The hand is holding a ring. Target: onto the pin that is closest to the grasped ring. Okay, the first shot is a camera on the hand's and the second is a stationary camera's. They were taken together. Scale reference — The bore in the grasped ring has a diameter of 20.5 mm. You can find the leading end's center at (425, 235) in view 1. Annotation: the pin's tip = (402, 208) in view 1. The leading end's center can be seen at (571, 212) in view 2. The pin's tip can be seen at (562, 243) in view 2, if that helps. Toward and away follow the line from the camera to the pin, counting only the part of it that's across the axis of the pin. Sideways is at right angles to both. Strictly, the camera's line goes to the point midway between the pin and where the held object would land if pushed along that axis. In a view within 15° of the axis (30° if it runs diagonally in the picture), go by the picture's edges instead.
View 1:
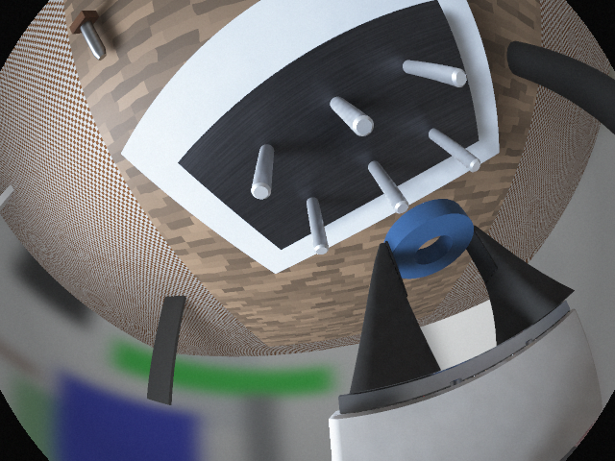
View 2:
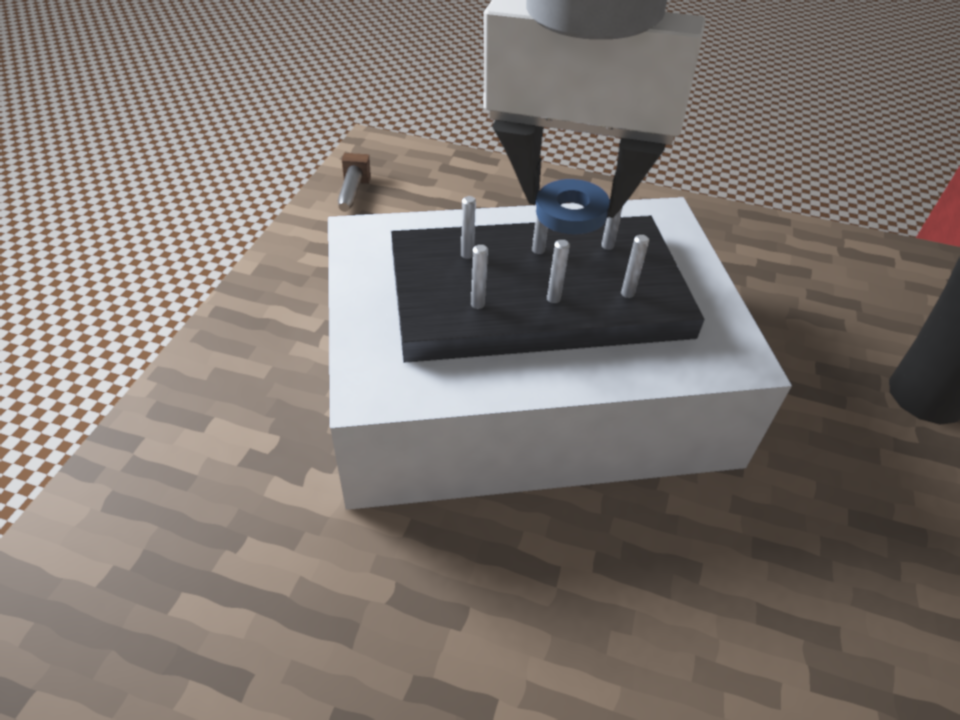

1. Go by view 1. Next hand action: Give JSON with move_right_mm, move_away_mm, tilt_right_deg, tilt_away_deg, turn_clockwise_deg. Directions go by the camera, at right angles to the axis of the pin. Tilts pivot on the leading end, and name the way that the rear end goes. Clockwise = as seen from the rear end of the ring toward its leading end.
{"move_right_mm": -2.9, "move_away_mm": 0.1, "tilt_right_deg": 2, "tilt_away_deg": 1, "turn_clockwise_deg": 0}
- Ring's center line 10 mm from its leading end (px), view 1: (433, 250)
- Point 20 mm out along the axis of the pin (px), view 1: (418, 233)
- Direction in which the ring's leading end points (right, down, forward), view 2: [0.01, 0.69, 0.73]
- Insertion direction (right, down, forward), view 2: [-0.03, 0.68, 0.74]
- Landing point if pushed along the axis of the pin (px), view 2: (566, 242)
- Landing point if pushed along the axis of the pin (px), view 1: (406, 205)

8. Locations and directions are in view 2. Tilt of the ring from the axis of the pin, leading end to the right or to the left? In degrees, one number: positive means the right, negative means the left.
2.4

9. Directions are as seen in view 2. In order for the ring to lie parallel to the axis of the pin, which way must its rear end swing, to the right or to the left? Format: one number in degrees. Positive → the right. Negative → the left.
2.4
